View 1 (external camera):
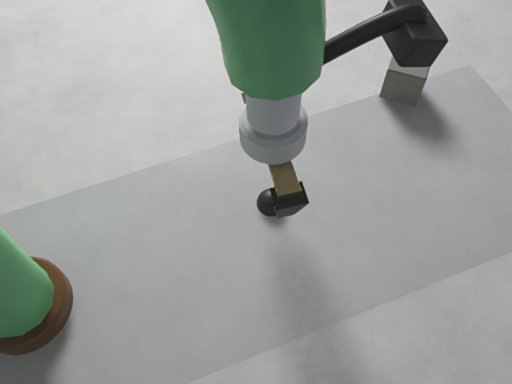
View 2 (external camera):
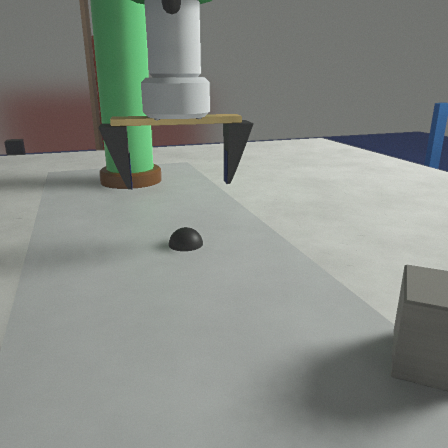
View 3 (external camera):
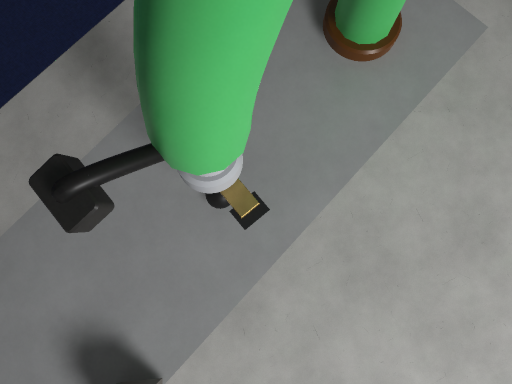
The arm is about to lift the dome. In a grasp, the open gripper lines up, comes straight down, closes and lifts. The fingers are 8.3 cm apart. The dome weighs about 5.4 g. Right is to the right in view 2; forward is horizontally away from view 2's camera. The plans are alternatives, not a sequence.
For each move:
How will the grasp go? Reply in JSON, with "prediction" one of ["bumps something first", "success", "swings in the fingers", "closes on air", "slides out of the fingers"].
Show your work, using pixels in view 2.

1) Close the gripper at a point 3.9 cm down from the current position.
Open fingertips: [135, 229] and [225, 222]
Their height above the table: 1.9 cm
Way in: clear.
Between the pads: nothing. They close 0.3 cm short of it.
Answer: {"prediction": "closes on air"}

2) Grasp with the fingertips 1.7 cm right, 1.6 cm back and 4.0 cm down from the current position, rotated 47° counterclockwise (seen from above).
Open fingertips: [169, 249] and [223, 220]
Their height above the table: 1.7 cm
Way in: clear.
Between the pads: nothing. They close 0.7 cm short of it.
Answer: {"prediction": "closes on air"}

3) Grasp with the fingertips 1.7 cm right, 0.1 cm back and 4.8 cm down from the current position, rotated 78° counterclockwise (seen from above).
Open fingertips: [196, 252] and [202, 219]
Their height above the table: 1.0 cm
Way in: clear.
The fingers overlap it by 0.5 cm from their tips.
They meet a corner or a slope.
That's too steep for friction to hold.
Answer: {"prediction": "slides out of the fingers"}

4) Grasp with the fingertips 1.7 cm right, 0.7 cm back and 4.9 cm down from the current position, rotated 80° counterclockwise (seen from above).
Open fingertips: [200, 223] and [197, 257]
Their height above the table: 0.9 cm
Way in: clear.
The fingers overlap it by 0.6 cm from their tips.
They meet a corner or a slope.
That's too steep for friction to hold.
Answer: {"prediction": "slides out of the fingers"}

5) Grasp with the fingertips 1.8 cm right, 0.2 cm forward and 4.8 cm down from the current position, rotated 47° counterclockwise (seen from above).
Open fingertips: [174, 249] and [224, 221]
Their height above the table: 1.0 cm
Way in: clear.
The fingers overlap it by 0.6 cm from their tips.
They meet a corner or a slope.
That's too steep for friction to hold.
Answer: {"prediction": "slides out of the fingers"}

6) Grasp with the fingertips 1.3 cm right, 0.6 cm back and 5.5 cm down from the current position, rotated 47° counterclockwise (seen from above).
Open fingertips: [166, 260] and [219, 230]
Their height above the table: 0.3 cm
Way in: clear.
The fingers overlap it by 1.3 cm from their tips.
Width at the pads: 3.0 cm
Once gripped, the pads press on it about 20° from head-on.
Weight: about 5.4 g
Center of mass: [185, 238], 1.0 cm horizontally from the middle of where it's gripped
The pads can hold that.
Answer: {"prediction": "success"}
